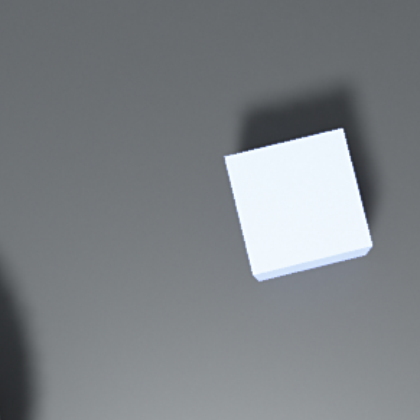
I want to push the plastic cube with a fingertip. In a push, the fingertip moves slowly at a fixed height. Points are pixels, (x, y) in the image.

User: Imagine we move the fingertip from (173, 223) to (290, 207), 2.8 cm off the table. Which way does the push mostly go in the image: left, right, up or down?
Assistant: right

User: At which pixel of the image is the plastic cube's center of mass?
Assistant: (298, 208)

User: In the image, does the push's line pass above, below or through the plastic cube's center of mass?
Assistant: Through it

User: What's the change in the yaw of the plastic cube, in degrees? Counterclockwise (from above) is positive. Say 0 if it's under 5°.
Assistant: 0
